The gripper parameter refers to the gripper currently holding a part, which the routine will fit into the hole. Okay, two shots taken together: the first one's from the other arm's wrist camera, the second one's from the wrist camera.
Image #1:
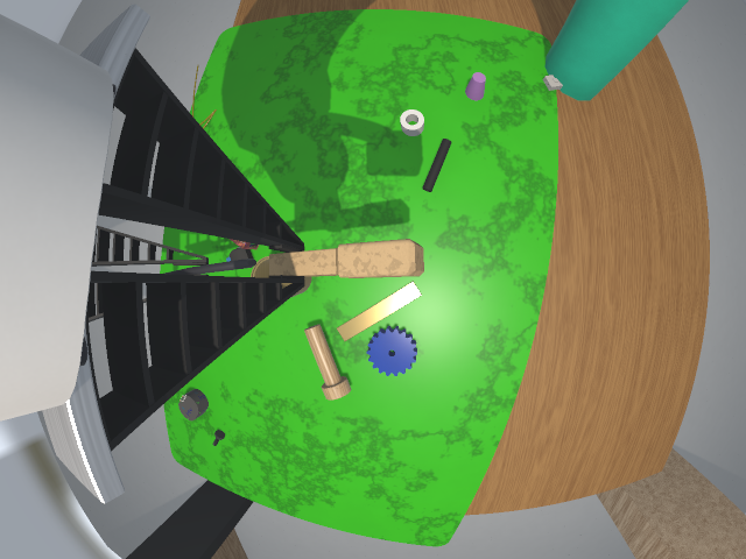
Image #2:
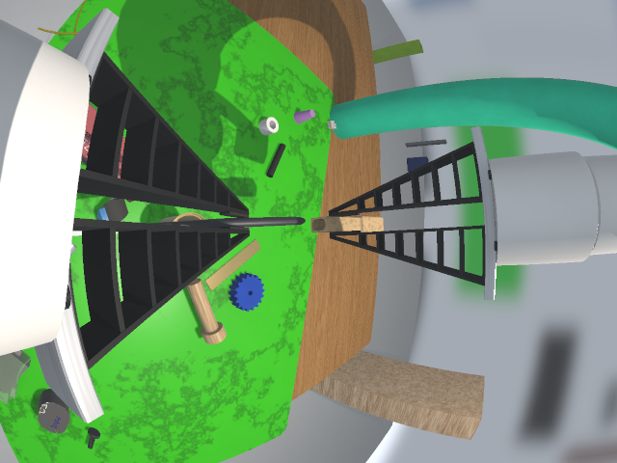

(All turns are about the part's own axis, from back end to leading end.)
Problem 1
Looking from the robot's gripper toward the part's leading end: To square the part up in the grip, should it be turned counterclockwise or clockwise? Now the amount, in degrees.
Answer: 8 degrees counterclockwise
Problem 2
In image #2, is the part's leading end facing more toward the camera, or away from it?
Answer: away
